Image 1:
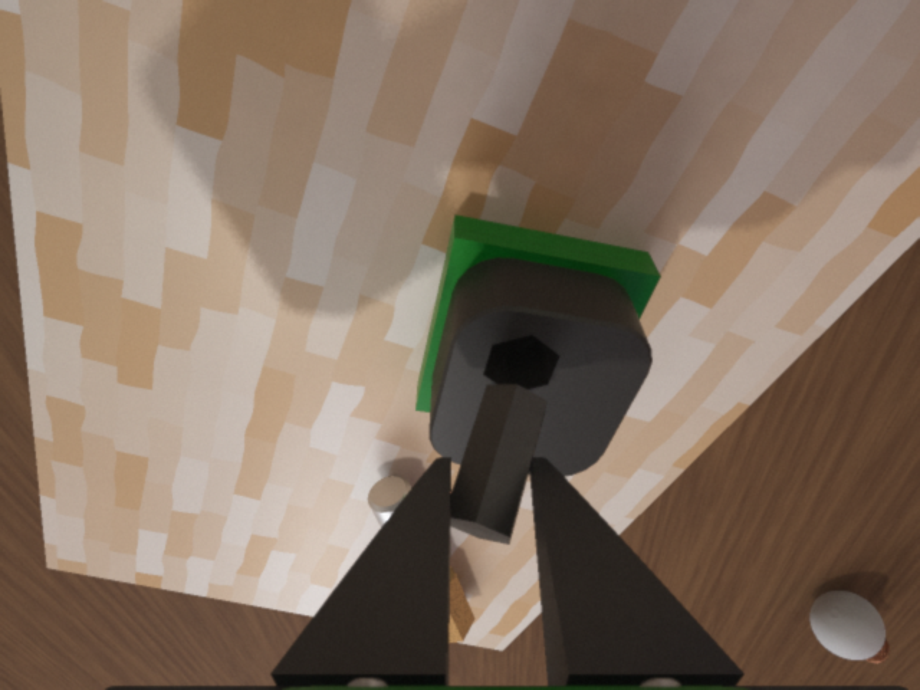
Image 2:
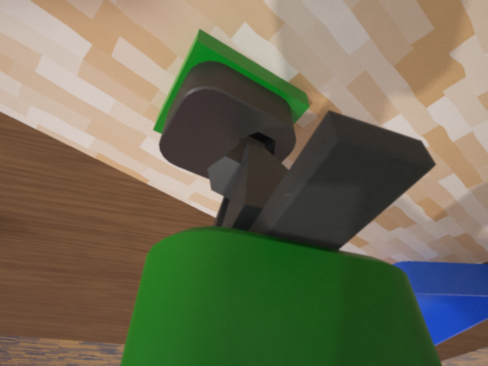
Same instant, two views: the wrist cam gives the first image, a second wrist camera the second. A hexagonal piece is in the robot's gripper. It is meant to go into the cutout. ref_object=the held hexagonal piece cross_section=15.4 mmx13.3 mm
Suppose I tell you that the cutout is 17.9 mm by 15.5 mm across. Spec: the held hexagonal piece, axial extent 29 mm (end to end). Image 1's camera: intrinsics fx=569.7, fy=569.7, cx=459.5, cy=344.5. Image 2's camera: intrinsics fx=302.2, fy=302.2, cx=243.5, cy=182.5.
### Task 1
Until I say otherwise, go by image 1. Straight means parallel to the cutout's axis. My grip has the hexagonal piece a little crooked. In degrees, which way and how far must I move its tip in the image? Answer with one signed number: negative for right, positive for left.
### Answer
21°
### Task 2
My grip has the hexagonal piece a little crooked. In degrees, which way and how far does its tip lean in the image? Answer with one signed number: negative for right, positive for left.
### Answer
-21°
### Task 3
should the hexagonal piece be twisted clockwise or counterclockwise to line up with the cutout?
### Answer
clockwise
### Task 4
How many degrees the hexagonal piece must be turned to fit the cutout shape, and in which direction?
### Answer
12° clockwise
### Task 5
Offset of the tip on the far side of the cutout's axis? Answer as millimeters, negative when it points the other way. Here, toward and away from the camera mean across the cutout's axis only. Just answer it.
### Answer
3.8
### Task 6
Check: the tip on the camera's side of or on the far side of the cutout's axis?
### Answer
far side
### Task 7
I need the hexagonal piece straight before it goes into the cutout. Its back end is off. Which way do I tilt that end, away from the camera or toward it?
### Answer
Toward the camera.
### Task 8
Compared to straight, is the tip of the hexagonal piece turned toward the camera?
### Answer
Yes
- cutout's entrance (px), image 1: (521, 365)
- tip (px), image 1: (516, 399)
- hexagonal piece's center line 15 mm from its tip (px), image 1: (497, 463)
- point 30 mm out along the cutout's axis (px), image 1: (534, 472)
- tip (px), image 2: (249, 153)
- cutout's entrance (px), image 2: (257, 148)
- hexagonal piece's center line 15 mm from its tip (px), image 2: (239, 165)
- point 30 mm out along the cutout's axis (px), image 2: (259, 202)
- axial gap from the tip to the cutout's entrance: 6.7 mm
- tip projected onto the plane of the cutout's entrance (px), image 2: (249, 143)
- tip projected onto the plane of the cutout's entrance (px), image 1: (514, 378)
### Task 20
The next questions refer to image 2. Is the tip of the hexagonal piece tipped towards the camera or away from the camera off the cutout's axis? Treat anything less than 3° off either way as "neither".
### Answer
away
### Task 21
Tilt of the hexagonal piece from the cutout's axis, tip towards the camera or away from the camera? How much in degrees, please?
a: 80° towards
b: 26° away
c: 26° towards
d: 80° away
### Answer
b
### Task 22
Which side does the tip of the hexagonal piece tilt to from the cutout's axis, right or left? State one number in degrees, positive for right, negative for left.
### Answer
13
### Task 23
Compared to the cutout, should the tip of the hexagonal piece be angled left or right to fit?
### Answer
Left.
